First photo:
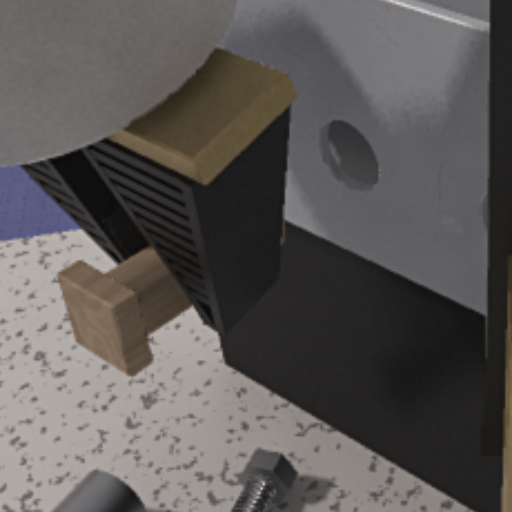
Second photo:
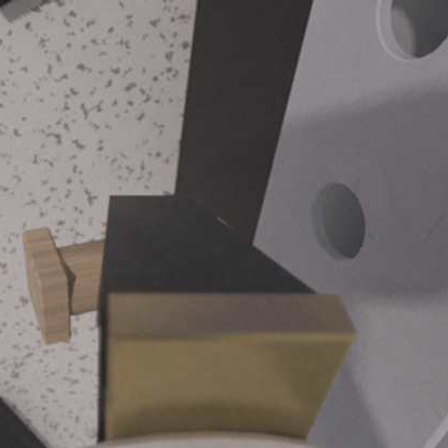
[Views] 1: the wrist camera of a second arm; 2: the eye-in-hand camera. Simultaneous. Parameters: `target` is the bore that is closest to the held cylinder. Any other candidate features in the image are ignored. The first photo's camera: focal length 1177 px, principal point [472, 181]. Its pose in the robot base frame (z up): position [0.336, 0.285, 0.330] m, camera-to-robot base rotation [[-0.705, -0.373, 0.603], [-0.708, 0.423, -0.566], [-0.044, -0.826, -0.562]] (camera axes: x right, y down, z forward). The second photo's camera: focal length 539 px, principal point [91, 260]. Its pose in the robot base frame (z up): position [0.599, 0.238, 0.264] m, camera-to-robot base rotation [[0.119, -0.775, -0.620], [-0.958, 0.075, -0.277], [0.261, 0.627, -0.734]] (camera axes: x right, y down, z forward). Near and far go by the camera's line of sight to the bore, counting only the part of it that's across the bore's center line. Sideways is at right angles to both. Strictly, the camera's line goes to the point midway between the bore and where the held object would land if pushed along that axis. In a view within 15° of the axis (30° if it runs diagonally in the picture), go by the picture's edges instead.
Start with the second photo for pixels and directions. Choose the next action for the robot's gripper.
Move the held cylinder 1.7 mm up in the image. Then slide it straight in.
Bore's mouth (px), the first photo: [347, 156]
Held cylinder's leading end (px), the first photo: [266, 215]
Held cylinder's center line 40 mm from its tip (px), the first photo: [122, 307]
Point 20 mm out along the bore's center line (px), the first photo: [288, 195]
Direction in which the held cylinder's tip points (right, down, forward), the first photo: [0.62, -0.45, 0.65]
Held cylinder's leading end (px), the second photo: [228, 248]
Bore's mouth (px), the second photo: [336, 222]
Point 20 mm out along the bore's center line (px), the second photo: [263, 235]
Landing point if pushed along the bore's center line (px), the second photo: [334, 229]
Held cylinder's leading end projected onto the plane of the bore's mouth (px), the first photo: [353, 157]
